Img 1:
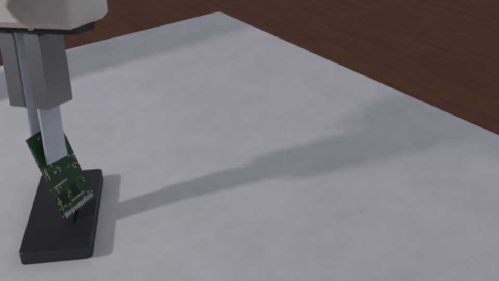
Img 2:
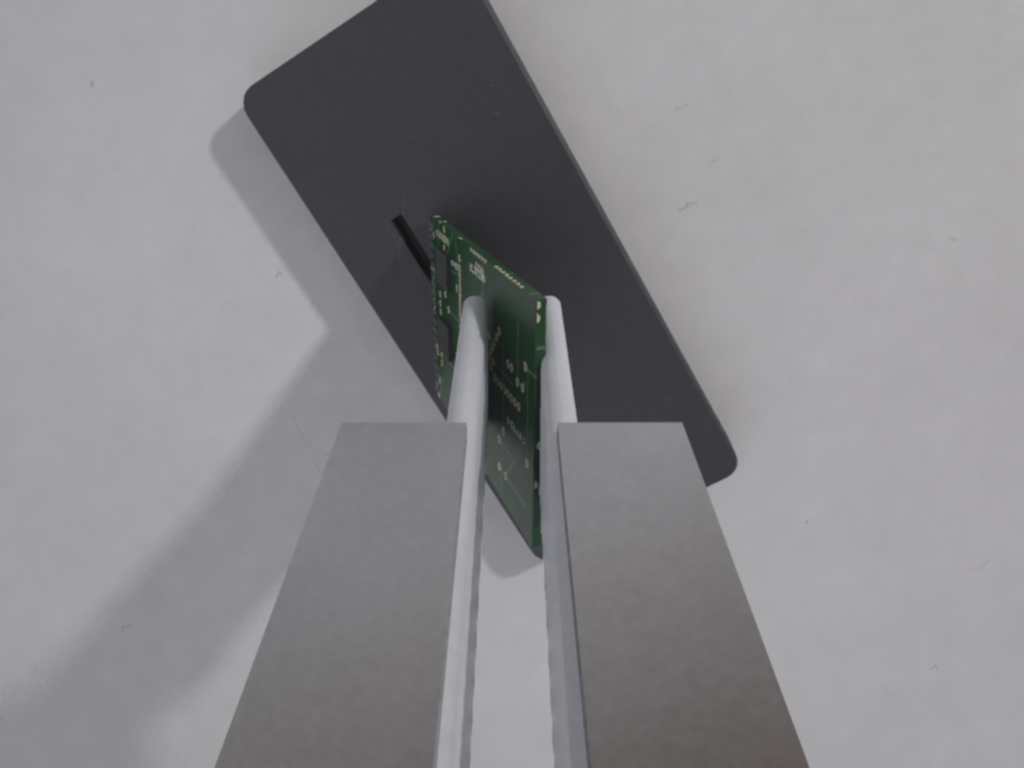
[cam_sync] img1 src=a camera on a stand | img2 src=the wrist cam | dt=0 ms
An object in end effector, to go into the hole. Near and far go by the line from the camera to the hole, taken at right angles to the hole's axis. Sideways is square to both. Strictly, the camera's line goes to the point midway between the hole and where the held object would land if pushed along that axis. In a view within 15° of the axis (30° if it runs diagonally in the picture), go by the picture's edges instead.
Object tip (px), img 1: (79, 207)
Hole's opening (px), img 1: (76, 209)
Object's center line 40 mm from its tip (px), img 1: (58, 163)
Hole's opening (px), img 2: (445, 297)
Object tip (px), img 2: (435, 304)
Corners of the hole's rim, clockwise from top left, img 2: (390, 220), (401, 213), (498, 370), (487, 375)
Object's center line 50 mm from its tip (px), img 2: (501, 384)
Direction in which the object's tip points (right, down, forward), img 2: [-0.29, -0.34, 0.89]
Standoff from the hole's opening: 2 mm
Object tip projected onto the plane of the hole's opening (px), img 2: (436, 302)
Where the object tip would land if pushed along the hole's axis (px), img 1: (79, 209)

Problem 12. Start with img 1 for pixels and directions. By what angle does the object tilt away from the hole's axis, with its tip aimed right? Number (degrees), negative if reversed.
15

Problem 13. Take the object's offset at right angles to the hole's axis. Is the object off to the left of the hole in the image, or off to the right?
It's off to the right.

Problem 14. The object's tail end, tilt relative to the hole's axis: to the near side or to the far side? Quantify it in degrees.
Far side, 14°

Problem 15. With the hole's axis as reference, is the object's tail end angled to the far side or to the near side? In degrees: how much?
Far side, 14°

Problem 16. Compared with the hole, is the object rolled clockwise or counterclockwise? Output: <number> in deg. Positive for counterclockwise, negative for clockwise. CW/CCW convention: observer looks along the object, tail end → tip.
-31
